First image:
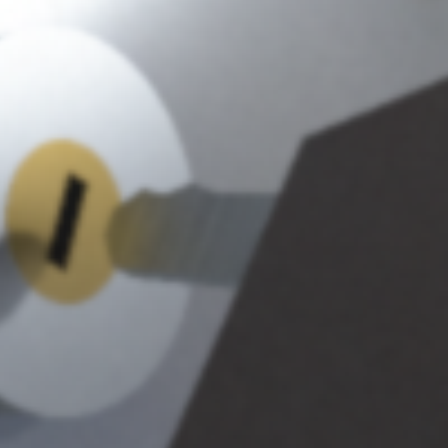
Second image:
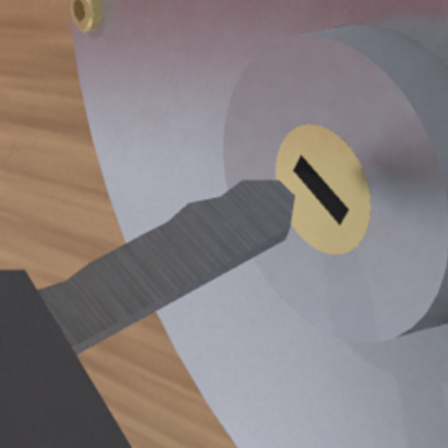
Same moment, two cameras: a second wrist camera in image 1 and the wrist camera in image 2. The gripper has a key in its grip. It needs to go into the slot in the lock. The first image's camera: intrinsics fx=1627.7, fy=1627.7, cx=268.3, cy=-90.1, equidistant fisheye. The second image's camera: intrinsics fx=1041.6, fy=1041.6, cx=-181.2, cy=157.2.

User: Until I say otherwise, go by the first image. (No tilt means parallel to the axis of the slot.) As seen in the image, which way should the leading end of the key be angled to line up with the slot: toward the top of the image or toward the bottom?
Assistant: bottom
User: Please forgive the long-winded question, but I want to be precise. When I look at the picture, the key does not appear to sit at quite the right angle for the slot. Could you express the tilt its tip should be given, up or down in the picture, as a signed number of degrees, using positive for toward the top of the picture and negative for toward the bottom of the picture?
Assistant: -4°
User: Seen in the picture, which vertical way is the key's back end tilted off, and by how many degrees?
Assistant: Down, 4°
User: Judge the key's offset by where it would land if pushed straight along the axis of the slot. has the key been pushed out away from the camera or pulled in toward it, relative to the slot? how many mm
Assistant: pushed out away from the camera, 0.9 mm
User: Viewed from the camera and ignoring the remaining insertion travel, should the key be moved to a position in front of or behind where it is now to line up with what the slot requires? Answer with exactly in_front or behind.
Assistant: in_front
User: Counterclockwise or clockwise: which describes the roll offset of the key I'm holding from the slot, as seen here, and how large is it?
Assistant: Clockwise, 2°.
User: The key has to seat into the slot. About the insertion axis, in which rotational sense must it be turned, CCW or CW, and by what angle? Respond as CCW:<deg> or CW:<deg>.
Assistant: CCW:2
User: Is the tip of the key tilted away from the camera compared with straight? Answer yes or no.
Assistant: yes
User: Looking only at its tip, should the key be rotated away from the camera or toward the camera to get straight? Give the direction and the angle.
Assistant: Toward the camera, 13°
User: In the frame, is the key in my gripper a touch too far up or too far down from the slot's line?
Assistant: down
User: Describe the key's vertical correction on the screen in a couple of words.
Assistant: Move it up
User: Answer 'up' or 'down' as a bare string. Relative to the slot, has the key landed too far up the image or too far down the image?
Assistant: down
